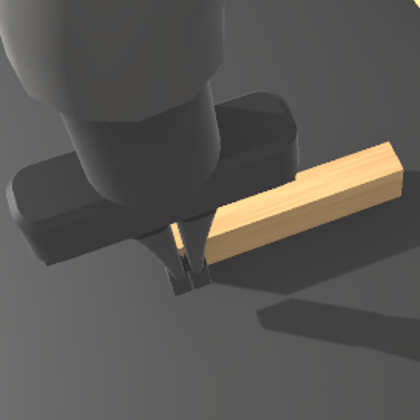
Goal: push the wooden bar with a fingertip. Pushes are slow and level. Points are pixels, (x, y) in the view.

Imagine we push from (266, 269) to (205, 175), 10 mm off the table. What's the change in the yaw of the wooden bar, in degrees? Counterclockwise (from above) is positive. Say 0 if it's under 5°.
-41
